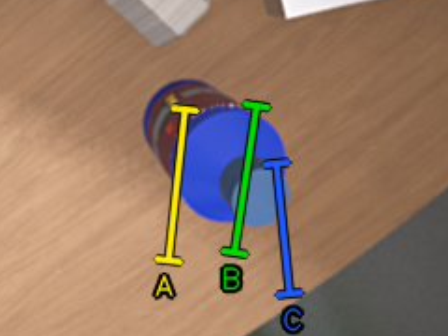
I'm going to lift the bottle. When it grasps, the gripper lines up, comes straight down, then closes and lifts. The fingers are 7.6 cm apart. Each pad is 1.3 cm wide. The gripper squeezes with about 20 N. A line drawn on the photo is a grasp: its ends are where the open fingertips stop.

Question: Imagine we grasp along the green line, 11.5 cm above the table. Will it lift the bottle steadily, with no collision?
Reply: Yes
